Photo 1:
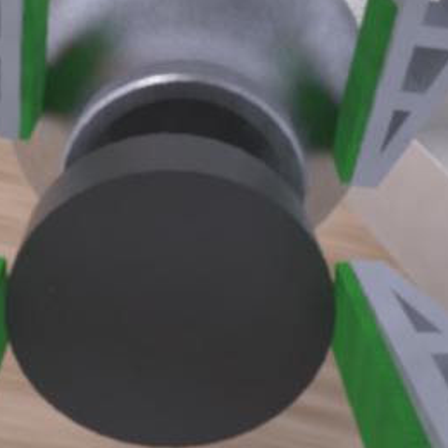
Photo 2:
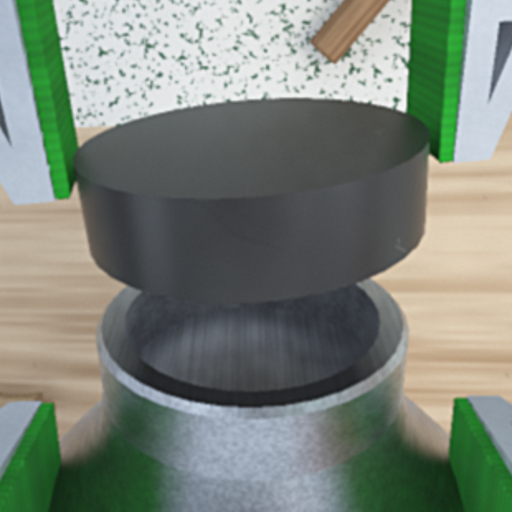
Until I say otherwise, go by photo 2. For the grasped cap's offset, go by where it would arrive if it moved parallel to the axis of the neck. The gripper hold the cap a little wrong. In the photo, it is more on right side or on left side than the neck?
Right side
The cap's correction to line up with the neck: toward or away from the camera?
Toward
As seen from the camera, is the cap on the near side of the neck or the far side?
far
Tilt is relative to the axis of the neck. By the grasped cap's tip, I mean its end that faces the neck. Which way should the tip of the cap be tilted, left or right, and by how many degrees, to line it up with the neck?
Left, 3 degrees
